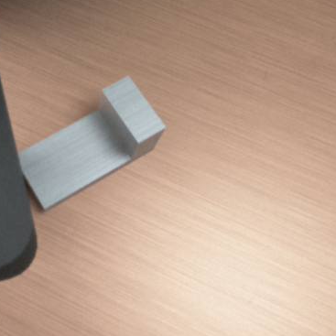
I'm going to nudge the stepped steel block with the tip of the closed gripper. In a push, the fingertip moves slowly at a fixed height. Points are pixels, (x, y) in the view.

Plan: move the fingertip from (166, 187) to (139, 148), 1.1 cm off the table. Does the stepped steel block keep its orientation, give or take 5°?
No
